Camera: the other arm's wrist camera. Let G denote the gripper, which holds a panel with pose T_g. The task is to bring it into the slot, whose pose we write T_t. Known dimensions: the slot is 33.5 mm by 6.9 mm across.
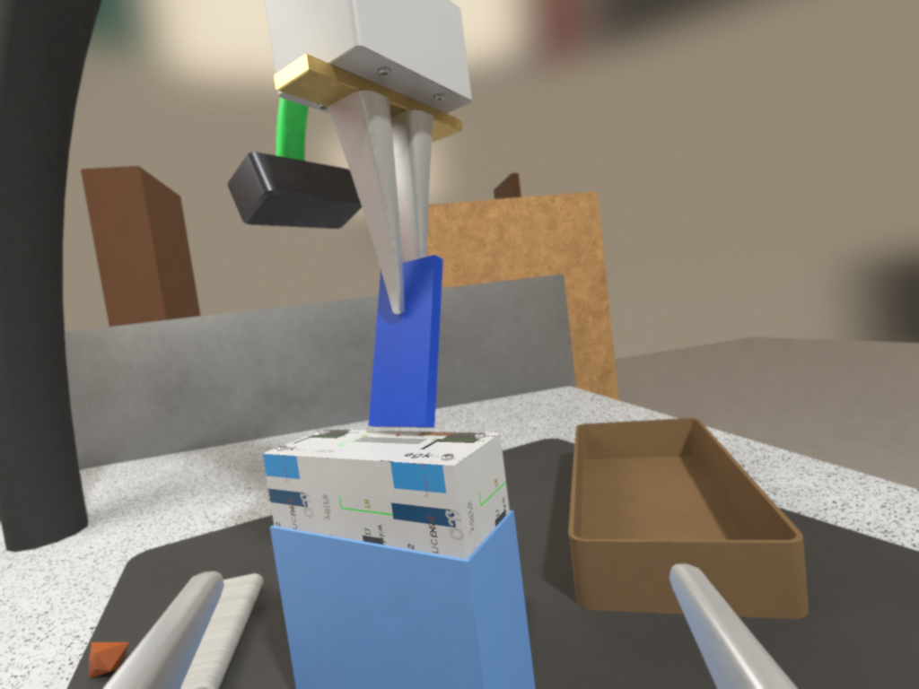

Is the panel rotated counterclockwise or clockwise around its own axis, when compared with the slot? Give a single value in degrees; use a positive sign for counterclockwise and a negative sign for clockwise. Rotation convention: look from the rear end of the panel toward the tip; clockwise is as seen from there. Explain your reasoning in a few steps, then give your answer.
Across its tip, its midline runs from (373, 426) to (430, 427)
Matched to the slot, that would run from (370, 426) to (432, 427)
So it's rolled about 7° clockwise
Final answer: -7
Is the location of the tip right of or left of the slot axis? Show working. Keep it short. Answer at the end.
Tip at (400, 427), slot at (388, 440)
Gap along the axis ≈ 3.1 mm
Pushed straight in, it lands at (401, 434)
Its miss has a component of 13.1 px right
Scale that way ≈ 2.47 px/mm
Offset = 13.1 / 2.47 = 5.3 mm
Final answer: Right
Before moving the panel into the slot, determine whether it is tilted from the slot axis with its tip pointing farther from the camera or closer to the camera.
Closer
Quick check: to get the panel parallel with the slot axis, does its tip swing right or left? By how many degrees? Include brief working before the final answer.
Tip at (400, 427)
50 mm back along its center line: (407, 311)
If it were straight, that would be at (383, 307)
The difference has a component of 24.4 px right
At about 2.37 px/mm, that's 24.4 / 2.37 = 10.3 mm
Its rear end leans asin(10.3 / 50) = 12° that way, so its tip points left
Final answer: Right, 12°
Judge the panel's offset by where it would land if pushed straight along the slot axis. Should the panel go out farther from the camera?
No
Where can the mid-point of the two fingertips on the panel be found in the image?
(410, 312)
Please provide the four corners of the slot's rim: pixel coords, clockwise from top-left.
(351, 441), (362, 436), (428, 438), (418, 444)
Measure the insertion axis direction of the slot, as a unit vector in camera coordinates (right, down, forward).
[0.13, 0.99, 0.08]
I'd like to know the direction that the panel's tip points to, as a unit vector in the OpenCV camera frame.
[-0.04, 0.98, -0.21]
